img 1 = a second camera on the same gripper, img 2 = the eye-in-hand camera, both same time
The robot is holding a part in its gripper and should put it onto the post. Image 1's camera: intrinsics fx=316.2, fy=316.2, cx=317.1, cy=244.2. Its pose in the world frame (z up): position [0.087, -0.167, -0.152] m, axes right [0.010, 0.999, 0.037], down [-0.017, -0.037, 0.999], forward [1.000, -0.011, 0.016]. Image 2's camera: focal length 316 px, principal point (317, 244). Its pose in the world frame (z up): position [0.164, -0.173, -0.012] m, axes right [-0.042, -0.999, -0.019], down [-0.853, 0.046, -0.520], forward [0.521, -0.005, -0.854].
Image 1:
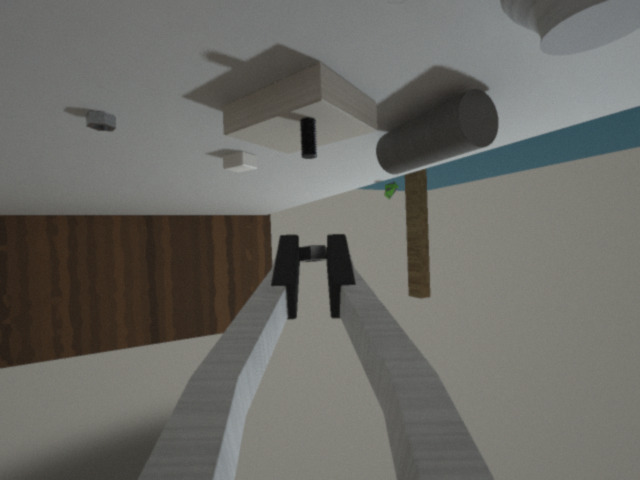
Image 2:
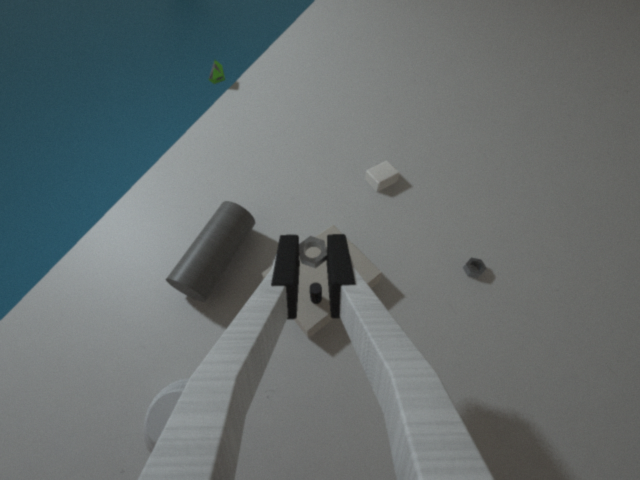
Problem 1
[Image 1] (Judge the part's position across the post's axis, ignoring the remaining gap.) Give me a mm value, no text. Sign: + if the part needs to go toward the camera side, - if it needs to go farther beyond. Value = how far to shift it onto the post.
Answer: -2
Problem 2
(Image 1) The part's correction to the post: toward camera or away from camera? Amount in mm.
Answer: Away from camera, 2 mm.
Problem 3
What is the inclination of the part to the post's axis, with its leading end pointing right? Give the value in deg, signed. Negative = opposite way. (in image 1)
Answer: -2.3
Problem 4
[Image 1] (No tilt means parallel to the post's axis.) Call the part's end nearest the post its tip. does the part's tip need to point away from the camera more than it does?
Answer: no
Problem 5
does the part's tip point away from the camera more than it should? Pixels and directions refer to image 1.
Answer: yes
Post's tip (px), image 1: (309, 157)
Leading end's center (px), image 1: (312, 246)
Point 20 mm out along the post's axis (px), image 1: (310, 198)
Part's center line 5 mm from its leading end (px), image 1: (313, 257)
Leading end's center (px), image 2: (313, 254)
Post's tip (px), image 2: (315, 287)
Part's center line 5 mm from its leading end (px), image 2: (312, 251)
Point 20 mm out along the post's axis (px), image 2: (314, 273)
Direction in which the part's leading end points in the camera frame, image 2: [0.06, 0.38, 0.92]
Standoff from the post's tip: 44 mm
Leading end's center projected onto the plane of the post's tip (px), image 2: (315, 290)
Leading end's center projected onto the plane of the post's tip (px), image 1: (309, 156)
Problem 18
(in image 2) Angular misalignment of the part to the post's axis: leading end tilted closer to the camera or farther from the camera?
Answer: Farther
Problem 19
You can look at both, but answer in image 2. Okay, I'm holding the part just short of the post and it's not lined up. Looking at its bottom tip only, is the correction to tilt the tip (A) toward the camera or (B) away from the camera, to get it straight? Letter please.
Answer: A
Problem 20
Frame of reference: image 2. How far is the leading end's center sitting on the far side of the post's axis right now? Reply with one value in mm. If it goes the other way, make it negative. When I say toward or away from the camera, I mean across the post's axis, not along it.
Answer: -2
